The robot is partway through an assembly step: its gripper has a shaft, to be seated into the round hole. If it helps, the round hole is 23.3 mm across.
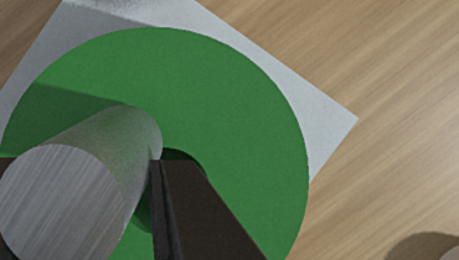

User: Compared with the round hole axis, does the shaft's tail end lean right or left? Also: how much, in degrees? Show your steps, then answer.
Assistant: Tip at (123, 142)
50 mm back along its center line: (72, 196)
If it were straight, that would be at (134, 209)
The difference has a component of 57.1 px left
At about 6.39 px/mm, that's 57.1 / 6.39 = 8.9 mm
Its tail end leans asin(8.9 / 50) = 10° that way, so its tip points right
So: Left, 10°

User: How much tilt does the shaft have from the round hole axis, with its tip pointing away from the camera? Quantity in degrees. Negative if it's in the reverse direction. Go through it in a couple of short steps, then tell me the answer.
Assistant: Tip at (123, 142)
50 mm back along its center line: (72, 196)
If it were straight, that would be at (134, 209)
The difference has a component of 27.3 px toward the camera
At about 6.22 px/mm, that's 27.3 / 6.22 = 4.4 mm
Its tail end leans asin(4.4 / 50) = 5° that way, so its tip points away from the camera
So: 5

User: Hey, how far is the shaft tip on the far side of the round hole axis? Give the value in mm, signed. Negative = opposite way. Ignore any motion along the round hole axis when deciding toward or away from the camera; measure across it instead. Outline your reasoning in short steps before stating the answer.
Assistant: Tip at (123, 142), round hole at (164, 192)
Gap along the axis ≈ 2.1 mm
Pushed straight in, it lands at (123, 141)
Its miss has a component of 60.3 px toward the camera
Scale that way ≈ 3.84 px/mm
Offset = 60.3 / 3.84 = 15.7 mm
So: -15.7
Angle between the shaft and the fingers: 31°
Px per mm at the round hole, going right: 3.9
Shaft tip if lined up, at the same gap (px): (165, 194)
